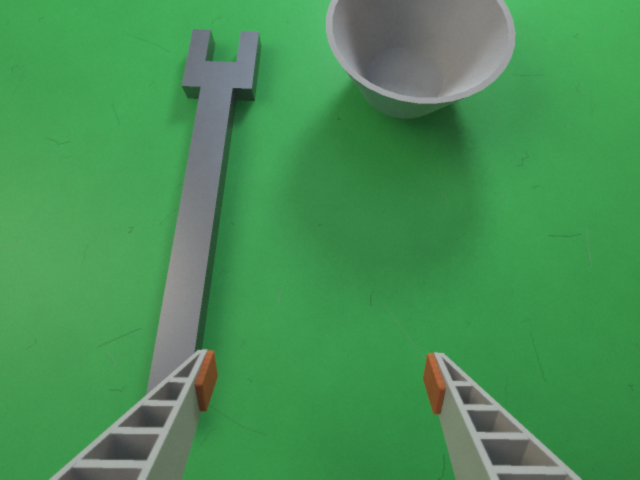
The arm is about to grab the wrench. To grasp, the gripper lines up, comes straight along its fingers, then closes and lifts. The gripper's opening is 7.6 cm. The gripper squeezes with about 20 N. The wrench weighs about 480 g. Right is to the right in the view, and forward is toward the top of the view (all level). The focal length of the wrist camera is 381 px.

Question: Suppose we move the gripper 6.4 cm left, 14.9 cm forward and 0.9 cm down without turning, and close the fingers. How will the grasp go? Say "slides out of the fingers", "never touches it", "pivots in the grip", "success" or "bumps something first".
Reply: never touches it

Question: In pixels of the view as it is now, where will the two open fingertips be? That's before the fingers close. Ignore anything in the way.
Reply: (119, 55) and (268, 57)

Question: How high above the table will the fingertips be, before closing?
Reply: 4.9 cm

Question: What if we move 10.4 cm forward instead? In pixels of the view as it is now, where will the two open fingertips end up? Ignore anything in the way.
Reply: (236, 121) and (404, 122)

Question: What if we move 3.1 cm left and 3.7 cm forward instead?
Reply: (147, 264) and (338, 266)
